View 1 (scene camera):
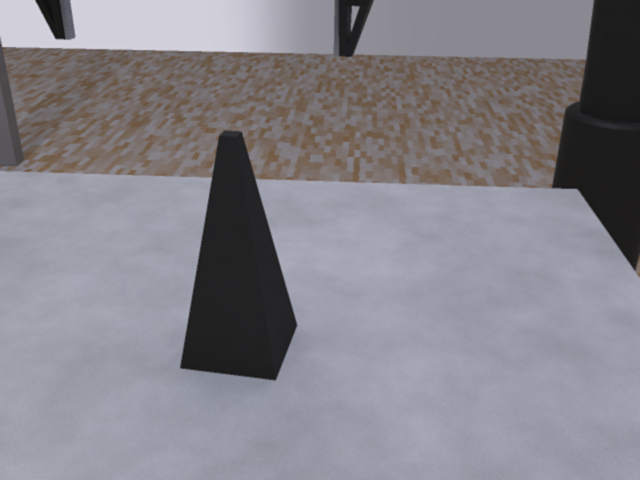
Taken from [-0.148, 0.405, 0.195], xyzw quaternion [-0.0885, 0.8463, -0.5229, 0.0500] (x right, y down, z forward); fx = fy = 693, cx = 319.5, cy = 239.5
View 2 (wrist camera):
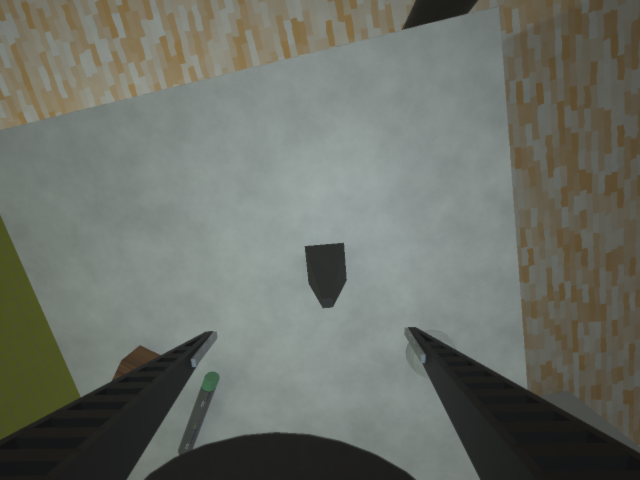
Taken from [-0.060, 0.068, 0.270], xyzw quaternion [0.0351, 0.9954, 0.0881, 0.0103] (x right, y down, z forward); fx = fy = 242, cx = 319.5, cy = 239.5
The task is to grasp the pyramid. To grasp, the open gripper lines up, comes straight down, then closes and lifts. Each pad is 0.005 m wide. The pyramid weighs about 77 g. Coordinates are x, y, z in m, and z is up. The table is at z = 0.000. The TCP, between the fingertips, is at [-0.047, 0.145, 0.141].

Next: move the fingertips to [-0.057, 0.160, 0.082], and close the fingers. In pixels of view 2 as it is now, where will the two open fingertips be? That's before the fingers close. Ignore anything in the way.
[262, 311] and [393, 308]

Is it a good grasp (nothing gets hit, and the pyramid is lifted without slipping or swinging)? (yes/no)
no
